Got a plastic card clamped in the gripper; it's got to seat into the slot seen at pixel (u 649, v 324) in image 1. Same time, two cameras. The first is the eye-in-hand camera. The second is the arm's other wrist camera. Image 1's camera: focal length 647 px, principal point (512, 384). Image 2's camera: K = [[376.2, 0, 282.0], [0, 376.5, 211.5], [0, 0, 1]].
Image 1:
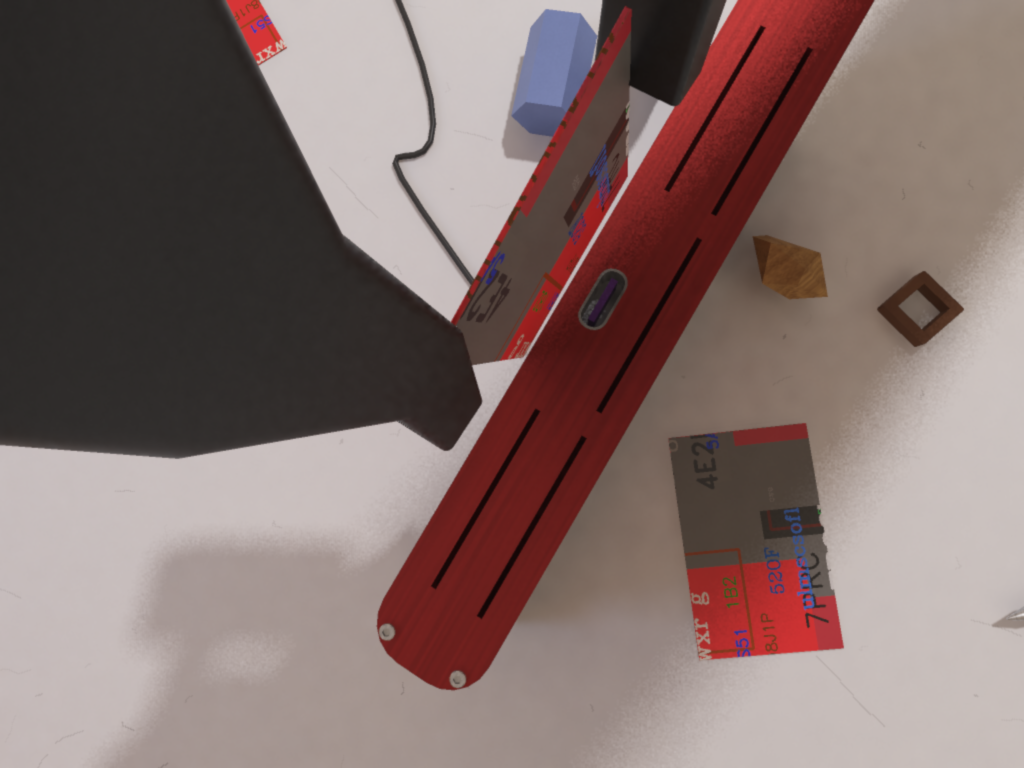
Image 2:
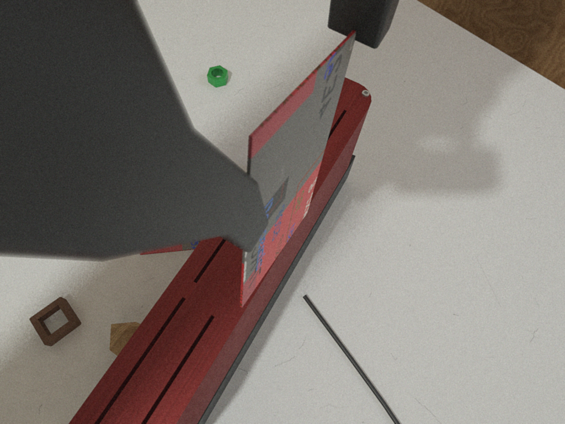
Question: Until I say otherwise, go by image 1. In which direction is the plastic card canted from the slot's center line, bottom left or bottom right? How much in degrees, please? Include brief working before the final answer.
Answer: Bottom at (573, 268)
50 mm back along its center line: (552, 238)
If it were straight, that would be at (572, 189)
The difference has a component of 20.4 px left
At about 5.33 px/mm, that's 20.4 / 5.33 = 3.8 mm
Its top leans asin(3.8 / 50) = 4° that way, so its bottom points right
Answer: Right, 4 degrees

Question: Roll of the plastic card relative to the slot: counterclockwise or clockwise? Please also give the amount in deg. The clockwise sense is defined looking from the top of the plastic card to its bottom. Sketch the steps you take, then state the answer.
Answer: Across its bottom, its midline runs from (524, 352) to (623, 180)
Matched to the slot, that would run from (526, 352) to (622, 180)
So it's rolled about 1° clockwise
Answer: Clockwise, 1 degree

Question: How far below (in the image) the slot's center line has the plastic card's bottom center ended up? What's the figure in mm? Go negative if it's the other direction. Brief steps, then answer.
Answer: Bottom at (573, 268), slot at (649, 324)
Gap along the axis ≈ 6.8 mm
Pushed straight in, it lands at (573, 275)
Its miss has a component of 50.8 px up in the image
Scale that way ≈ 3.59 px/mm
Offset = 50.8 / 3.59 = 14.2 mm
Answer: -14.2

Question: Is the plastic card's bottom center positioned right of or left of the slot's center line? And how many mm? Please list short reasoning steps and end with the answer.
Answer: Bottom at (573, 268), slot at (649, 324)
Gap along the axis ≈ 6.8 mm
Pushed straight in, it lands at (573, 275)
Its miss has a component of 75.4 px left
Scale that way ≈ 3.72 px/mm
Offset = 75.4 / 3.72 = 20.3 mm
Answer: Left, 20.3 mm

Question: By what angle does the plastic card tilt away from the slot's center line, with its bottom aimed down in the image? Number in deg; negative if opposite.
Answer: -11

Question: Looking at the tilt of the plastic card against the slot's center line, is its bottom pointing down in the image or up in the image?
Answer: Up
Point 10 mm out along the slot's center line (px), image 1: (654, 316)
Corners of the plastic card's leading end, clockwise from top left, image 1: (622, 180), (625, 181), (526, 352), (523, 351)
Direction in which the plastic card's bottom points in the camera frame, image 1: [0.17, -0.06, 0.98]
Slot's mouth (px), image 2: (230, 230)
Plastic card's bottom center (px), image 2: (276, 255)
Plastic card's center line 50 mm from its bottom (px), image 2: (292, 175)
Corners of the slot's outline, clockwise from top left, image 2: (260, 185), (263, 186), (197, 281), (194, 279)
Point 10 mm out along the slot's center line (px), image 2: (228, 221)
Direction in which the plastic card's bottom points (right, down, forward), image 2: [-0.11, 0.59, 0.80]
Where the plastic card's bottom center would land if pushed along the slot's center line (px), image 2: (276, 260)
